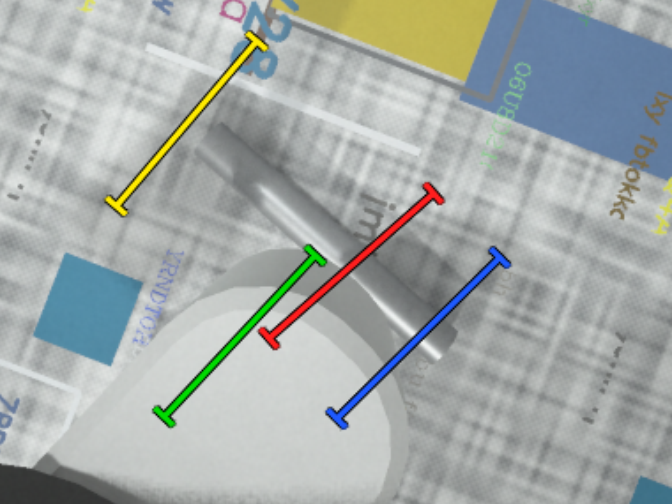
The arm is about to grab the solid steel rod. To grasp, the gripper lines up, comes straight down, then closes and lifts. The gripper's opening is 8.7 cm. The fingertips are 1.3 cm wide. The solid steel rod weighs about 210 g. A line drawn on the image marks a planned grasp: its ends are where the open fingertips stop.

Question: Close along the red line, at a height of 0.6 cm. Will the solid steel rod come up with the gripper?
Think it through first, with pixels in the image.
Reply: Open fingertips: (269, 338) and (433, 193)
Way in: clear.
The fingers overlap it by 1.0 cm from their tips.
Width at the pads: 1.7 cm
Once gripped, the pads press on it head-on.
Weight: about 210 g
Center of mass: (325, 242), 1.4 cm horizontally from the middle of where it's gripped
The pads can hold that.
Answer: Yes
